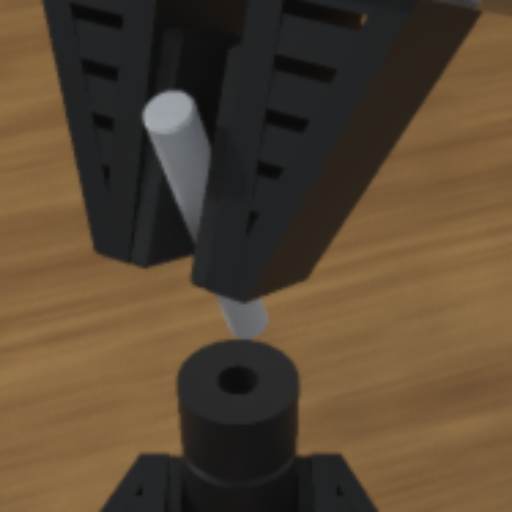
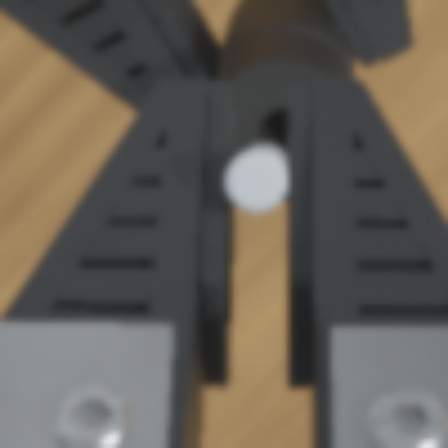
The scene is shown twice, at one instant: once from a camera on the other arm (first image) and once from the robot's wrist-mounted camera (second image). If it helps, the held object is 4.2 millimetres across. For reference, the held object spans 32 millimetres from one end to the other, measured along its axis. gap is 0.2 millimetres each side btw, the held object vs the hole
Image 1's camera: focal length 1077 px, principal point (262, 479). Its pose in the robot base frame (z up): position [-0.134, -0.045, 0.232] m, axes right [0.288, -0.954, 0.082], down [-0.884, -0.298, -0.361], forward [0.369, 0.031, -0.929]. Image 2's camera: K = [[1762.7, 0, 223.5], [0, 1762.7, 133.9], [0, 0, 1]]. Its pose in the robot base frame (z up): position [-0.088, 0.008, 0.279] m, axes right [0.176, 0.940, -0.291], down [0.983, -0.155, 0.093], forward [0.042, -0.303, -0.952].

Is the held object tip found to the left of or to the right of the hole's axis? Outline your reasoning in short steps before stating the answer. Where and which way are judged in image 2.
Tip at (264, 168), hole at (283, 132)
Gap along the axis ≈ 8.9 mm
Pushed straight in, it lands at (268, 132)
Its miss has a component of 15.5 px to the left
Scale that way ≈ 10.96 px/mm
Offset = 15.5 / 10.96 = 1.4 mm
=> left
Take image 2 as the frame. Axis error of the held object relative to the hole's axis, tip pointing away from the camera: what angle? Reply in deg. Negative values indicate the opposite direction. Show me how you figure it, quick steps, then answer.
Tip at (264, 168)
30 mm back along its center line: (257, 180)
If it were straight, that would be at (250, 329)
The difference has a component of 137.3 px nearer to the camera
At about 12.92 px/mm, that's 137.3 / 12.92 = 10.6 mm
Its back end leans asin(10.6 / 30) = 21° that way, so its tip points further from the camera
=> 21
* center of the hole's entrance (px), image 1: (237, 380)
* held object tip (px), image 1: (248, 322)
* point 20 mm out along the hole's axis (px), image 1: (234, 230)
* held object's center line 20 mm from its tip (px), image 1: (204, 204)
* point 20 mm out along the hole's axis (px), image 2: (277, 221)
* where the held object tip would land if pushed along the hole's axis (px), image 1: (249, 384)
